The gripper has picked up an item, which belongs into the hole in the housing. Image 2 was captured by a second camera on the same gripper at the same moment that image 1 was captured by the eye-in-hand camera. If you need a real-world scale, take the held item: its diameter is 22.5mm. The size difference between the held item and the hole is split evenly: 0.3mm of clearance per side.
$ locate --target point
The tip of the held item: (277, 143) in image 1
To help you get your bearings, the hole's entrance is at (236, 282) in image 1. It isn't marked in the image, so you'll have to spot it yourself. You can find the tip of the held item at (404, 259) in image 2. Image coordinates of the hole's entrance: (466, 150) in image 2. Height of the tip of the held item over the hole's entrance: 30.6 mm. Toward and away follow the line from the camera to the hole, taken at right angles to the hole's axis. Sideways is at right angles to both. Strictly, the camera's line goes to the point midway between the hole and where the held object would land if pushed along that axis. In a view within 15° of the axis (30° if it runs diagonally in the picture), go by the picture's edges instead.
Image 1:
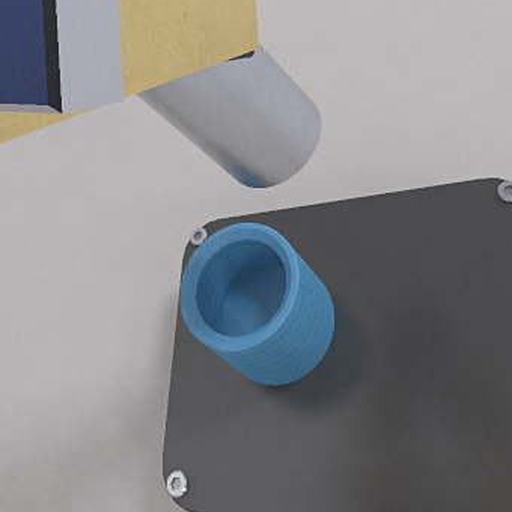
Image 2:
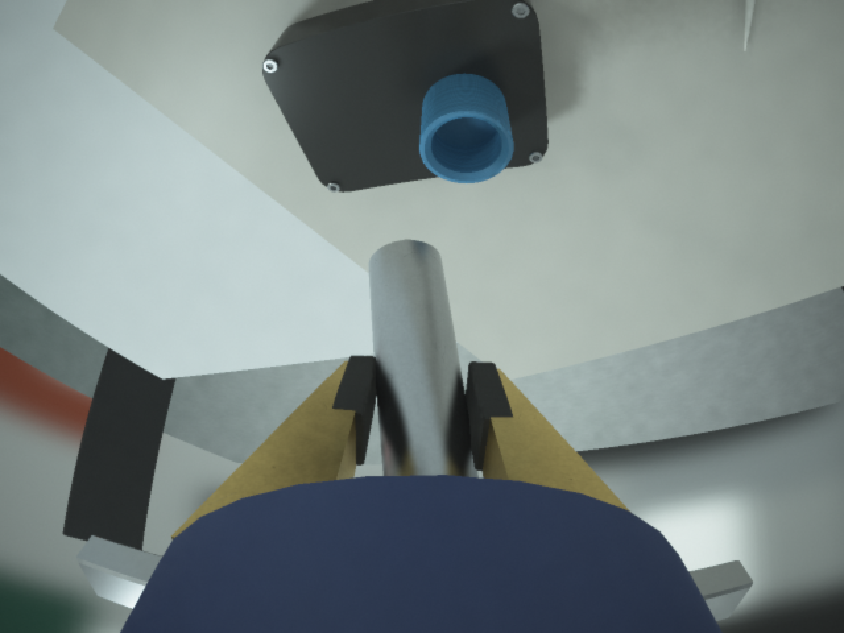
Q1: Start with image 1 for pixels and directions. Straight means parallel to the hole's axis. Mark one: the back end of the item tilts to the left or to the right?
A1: left
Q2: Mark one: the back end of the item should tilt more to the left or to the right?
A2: right
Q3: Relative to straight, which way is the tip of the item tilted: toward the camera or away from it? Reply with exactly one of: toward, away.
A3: toward
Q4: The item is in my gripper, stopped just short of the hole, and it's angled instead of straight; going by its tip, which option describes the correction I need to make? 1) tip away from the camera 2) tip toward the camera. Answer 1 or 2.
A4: 1
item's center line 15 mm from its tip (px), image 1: (237, 104)
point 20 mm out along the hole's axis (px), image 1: (197, 245)
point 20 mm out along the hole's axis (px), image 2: (468, 192)
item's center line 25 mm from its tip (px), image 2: (412, 329)
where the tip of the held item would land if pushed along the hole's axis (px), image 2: (410, 191)
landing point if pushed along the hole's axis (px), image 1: (327, 211)
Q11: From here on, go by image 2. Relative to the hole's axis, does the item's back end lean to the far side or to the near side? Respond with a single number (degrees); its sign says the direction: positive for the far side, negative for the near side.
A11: -1
